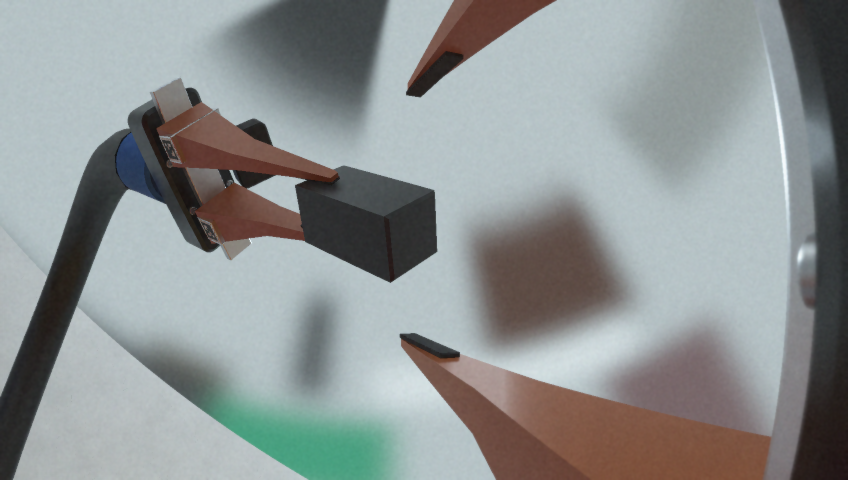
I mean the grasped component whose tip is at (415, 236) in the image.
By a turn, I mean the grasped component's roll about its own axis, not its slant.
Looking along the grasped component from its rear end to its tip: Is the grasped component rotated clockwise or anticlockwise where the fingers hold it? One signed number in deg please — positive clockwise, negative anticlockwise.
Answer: -11
